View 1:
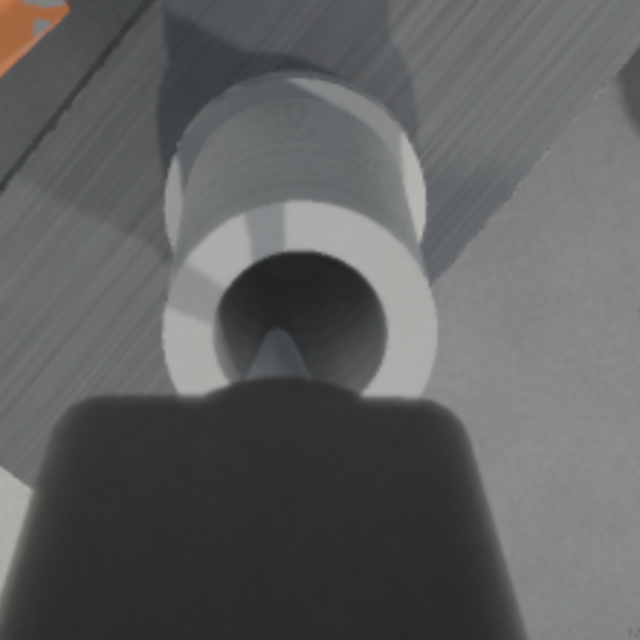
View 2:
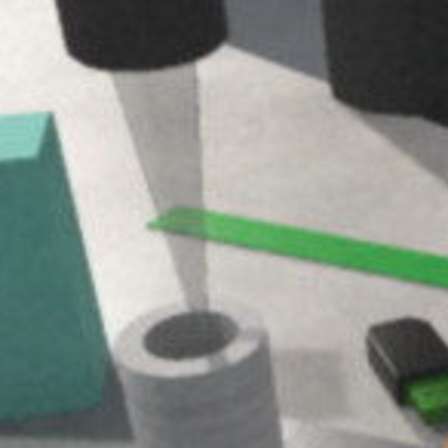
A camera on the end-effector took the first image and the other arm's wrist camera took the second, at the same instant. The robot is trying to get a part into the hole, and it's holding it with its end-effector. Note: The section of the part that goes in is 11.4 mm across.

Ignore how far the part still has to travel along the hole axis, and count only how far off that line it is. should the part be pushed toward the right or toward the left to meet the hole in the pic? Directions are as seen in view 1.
toward the right
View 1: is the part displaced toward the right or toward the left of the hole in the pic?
toward the left
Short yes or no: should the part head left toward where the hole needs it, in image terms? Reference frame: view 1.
No
